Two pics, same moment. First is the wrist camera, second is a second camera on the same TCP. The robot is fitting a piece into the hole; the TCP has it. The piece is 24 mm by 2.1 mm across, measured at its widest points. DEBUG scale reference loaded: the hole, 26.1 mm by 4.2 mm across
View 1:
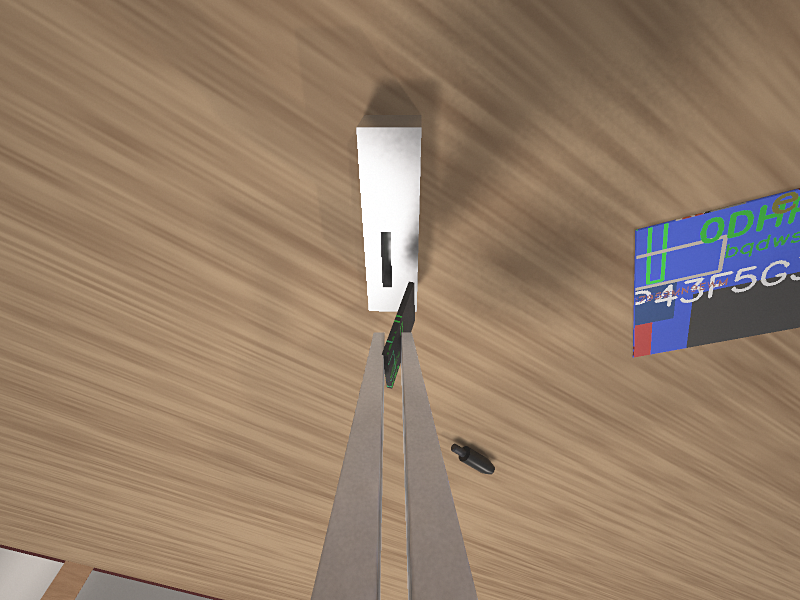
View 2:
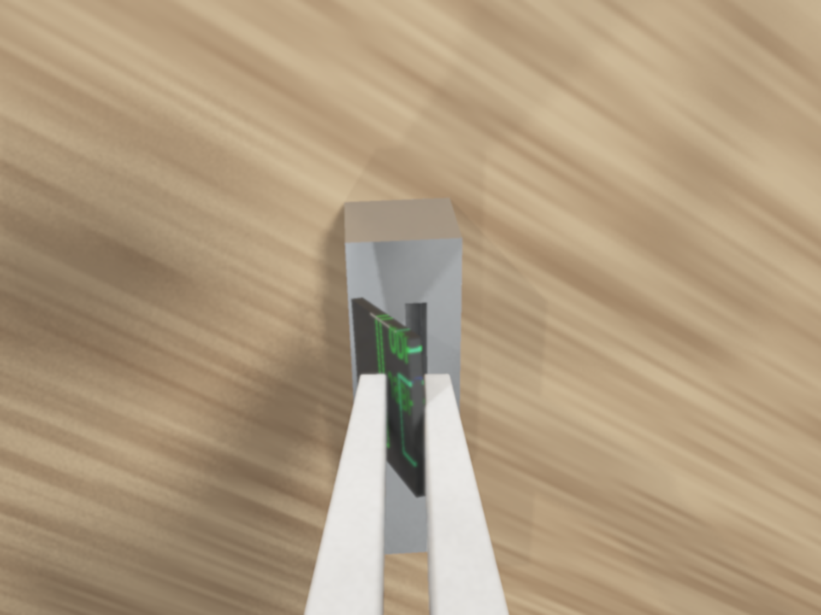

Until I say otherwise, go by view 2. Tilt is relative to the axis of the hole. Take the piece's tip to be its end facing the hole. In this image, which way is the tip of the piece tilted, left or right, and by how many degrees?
Left, 15 degrees
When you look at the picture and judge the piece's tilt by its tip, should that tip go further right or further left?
The tip should go further right.
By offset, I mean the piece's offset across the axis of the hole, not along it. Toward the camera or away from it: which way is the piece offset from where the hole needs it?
Toward
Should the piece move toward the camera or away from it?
away
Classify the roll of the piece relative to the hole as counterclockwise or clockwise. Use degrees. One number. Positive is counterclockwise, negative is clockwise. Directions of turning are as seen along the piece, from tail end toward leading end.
-1
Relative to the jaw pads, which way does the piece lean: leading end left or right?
left
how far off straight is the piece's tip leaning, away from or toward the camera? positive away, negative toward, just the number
+15°
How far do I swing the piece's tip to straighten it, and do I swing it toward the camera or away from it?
15°, toward the camera
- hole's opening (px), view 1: (386, 260)
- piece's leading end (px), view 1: (412, 301)
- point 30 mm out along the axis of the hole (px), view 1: (380, 304)
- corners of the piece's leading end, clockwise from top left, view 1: (408, 281), (414, 282), (415, 320), (410, 319)
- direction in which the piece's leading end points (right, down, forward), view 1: [0.29, -0.77, 0.57]
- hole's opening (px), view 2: (416, 361)
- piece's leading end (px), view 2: (361, 363)
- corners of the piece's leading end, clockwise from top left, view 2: (350, 298), (362, 297), (371, 426), (360, 428)
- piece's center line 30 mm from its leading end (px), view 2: (414, 415)
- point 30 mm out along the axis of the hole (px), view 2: (431, 454)
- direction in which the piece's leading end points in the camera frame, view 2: [-0.31, -0.19, 0.93]
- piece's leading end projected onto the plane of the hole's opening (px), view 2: (359, 322)
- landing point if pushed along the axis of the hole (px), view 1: (412, 280)
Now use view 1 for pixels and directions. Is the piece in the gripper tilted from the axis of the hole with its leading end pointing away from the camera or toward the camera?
toward
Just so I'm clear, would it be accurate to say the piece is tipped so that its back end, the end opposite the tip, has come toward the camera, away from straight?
No
